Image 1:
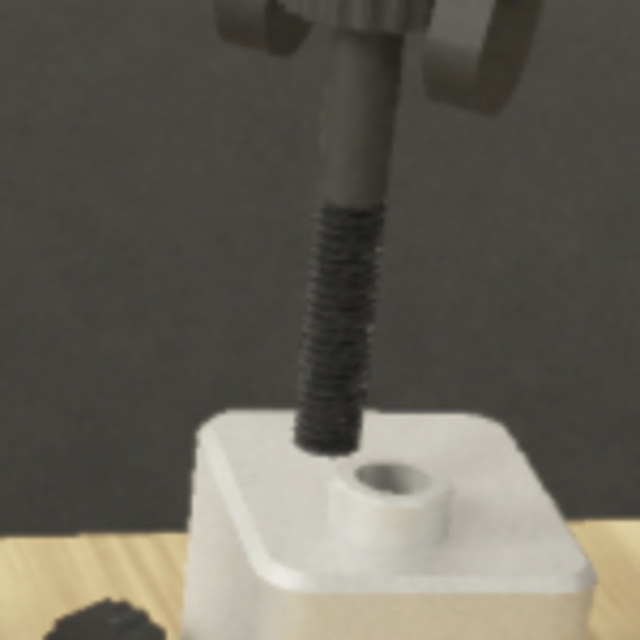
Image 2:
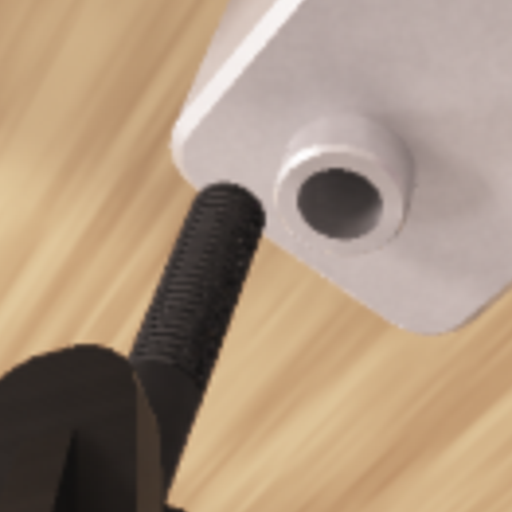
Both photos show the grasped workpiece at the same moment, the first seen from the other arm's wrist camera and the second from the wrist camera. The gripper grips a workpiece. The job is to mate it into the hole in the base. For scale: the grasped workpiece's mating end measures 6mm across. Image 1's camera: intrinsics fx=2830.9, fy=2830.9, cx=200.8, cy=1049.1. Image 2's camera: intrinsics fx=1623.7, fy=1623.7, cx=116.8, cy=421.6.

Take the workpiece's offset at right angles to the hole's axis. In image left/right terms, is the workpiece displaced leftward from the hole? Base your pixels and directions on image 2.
Yes
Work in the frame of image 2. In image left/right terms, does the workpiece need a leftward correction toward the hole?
No
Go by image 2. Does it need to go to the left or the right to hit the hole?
right
